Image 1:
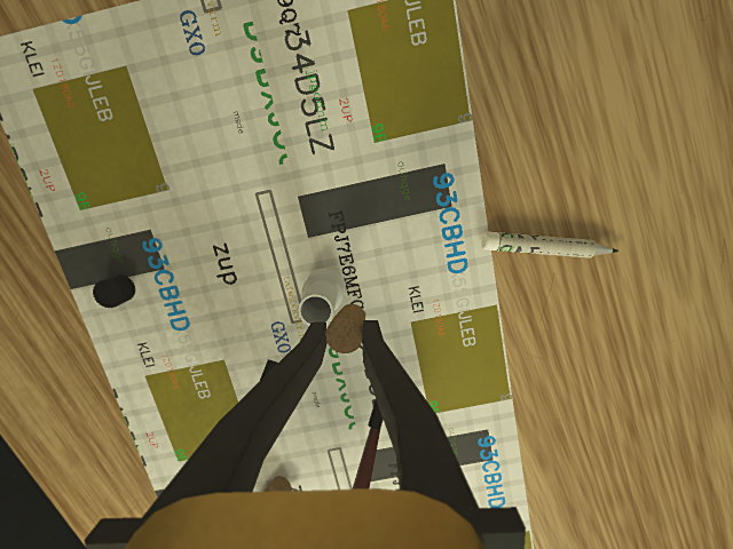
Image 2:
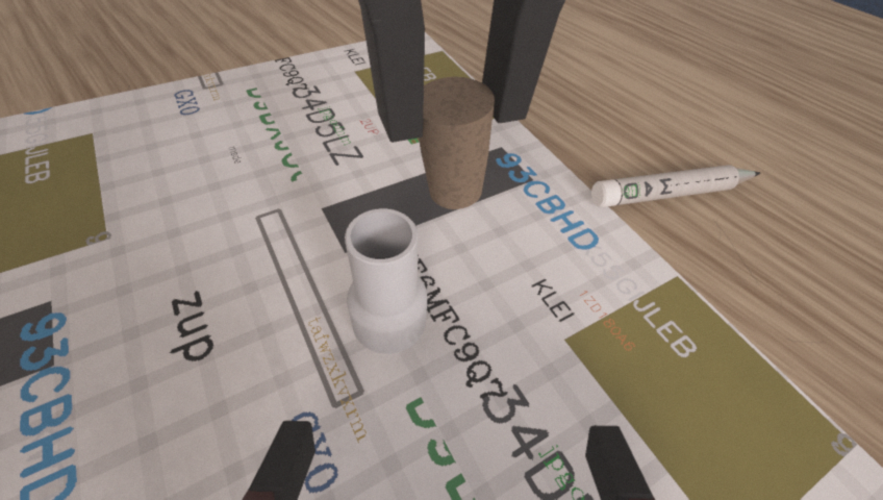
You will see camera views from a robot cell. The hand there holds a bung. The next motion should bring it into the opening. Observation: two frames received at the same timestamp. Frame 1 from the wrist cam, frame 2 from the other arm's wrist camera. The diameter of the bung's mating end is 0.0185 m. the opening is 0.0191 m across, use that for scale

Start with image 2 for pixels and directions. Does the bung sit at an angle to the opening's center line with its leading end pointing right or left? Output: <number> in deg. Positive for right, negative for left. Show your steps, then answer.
Leading end at [455, 189]
30 mm back along its center line: [453, 103]
If it were straight, that would be at [465, 101]
The difference has a component of 11.9 px left
At about 4.08 px/mm, that's 11.9 / 4.08 = 2.9 mm
Its back end leans asin(2.9 / 30) = 6° that way, so its leading end points right
So: +6

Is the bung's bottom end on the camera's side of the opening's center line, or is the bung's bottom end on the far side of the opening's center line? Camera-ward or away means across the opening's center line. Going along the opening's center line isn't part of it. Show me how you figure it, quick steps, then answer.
Image 2: leading end at [455, 189], opening at [381, 234]
Image 1: leading end at [352, 316], opening at [315, 311]
Let g be the gap along the axis, d the offset away from image 2's camera, and s the offset to the right in image 2
s ≈ 22.4 mm
In image 2 it looks 11.6 mm out along the axis: 0.64 g + 0.76 d - 0.1 s = 11.6
In image 1 it looks -5.0 mm out along the axis: 0.35 g - 0.93 d - 0.11 s = -5.0
Solving: g = 12.7 mm, d = 7.5 mm
So: far side

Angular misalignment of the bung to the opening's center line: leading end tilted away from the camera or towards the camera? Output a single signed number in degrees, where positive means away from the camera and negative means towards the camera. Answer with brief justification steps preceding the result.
If it were straight, the bung would be seen about 46° from end-on
It's seen about 44° from end-on
Its back end leans 46 - 44 = 2° towards the camera, so its leading end points away from the camera
So: +2

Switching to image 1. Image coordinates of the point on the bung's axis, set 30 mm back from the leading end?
[344, 335]

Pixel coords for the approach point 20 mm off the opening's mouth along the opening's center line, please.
[311, 322]

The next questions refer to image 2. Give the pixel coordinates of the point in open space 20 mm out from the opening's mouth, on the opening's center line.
[377, 188]

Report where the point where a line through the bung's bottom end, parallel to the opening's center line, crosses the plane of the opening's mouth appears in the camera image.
[452, 217]

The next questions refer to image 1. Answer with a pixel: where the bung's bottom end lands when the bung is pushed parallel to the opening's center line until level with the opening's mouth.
[353, 309]

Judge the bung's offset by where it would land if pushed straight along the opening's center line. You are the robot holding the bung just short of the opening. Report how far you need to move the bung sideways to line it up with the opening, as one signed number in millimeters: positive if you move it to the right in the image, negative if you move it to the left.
-22.5 mm
